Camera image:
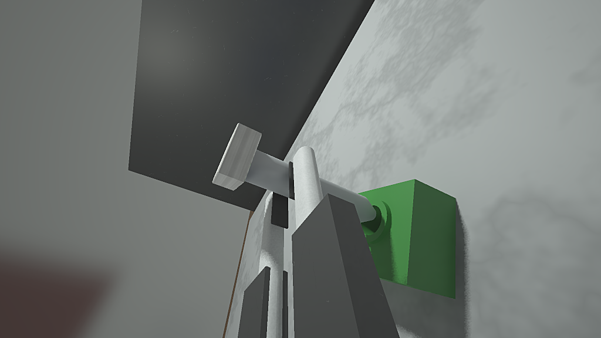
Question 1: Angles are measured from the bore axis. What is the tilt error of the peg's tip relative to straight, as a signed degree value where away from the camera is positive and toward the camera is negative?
+3°
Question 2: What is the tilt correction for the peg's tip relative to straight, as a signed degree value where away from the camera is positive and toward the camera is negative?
-3°
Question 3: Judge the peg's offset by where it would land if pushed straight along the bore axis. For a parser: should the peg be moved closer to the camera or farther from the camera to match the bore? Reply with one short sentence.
It should be moved farther from the camera.
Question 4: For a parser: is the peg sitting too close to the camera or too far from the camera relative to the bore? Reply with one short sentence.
It is too close to the camera.
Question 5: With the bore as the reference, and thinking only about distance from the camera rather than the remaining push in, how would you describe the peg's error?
Closer to the camera than the target
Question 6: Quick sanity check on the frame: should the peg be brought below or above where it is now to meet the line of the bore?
Below
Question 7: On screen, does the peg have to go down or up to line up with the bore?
Down
